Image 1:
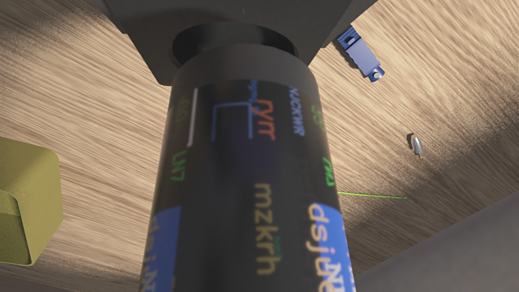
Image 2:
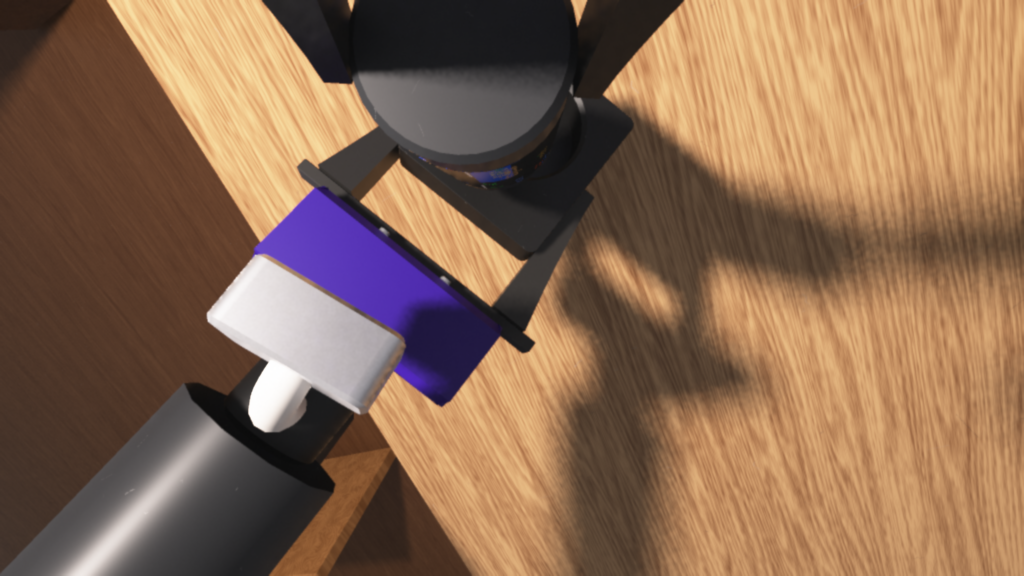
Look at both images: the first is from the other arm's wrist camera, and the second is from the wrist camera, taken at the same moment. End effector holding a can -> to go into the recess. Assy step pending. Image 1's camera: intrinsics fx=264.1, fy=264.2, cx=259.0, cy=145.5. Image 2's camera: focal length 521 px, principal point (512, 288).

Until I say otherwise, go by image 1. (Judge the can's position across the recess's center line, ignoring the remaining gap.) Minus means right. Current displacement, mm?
-5 mm
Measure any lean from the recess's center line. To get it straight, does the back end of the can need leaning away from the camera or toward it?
Away from the camera
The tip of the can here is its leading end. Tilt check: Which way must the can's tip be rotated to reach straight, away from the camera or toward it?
The tip must be rotated 20° toward the camera.
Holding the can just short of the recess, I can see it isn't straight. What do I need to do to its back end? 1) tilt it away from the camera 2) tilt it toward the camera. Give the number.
1
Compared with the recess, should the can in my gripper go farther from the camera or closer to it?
It should go farther from the camera.
